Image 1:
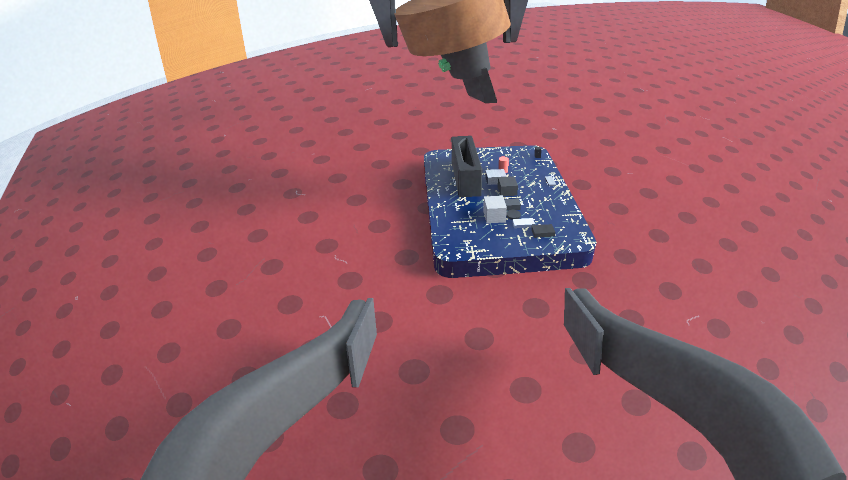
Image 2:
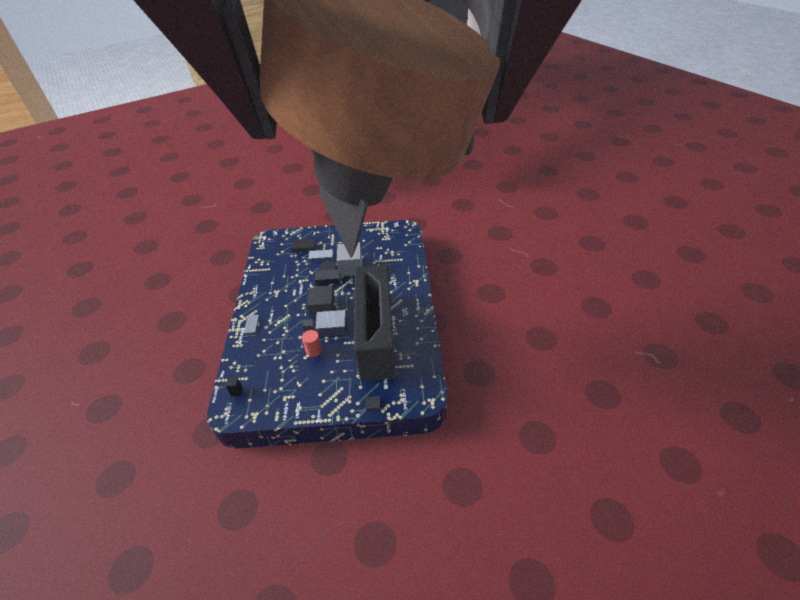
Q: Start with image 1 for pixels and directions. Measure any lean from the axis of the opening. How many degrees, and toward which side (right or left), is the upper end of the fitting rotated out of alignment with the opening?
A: 18° to the left
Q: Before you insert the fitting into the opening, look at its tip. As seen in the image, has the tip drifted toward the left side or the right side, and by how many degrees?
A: The right side, 18 degrees
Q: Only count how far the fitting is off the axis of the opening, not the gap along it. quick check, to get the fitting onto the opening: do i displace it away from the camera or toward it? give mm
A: away from the camera, 1.0 mm
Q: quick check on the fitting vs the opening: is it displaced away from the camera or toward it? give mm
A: toward the camera, 1.0 mm
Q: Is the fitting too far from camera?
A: No
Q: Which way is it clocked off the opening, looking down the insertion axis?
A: Counterclockwise
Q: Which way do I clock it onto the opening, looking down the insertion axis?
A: Clockwise
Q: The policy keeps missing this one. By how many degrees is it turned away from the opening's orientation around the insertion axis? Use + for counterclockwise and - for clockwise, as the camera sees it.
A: 20°
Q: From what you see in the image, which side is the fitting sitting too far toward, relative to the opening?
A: The right
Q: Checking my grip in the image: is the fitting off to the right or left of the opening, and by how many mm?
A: Right, 6.9 mm
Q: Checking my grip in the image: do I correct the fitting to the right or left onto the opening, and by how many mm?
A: Left, 6.9 mm
